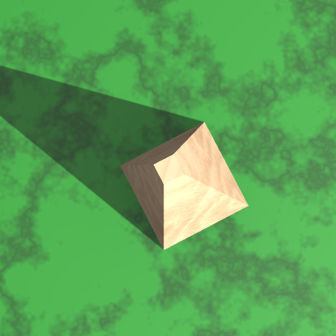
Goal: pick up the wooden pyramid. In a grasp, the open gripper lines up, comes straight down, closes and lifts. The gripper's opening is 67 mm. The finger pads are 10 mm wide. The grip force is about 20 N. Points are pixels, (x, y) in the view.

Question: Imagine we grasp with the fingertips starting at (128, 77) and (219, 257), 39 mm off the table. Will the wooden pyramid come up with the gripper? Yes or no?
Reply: Yes
